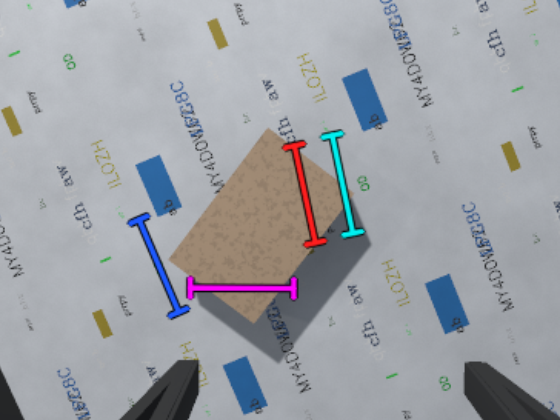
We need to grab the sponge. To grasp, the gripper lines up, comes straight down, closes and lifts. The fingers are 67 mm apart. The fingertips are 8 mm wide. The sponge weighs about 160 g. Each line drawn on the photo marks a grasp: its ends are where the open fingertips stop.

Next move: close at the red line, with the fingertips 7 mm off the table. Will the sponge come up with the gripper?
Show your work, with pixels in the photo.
Open fingertips: (294, 145) and (315, 242)
Way in: a finger hits the sponge at (288, 145).
Answer: No.
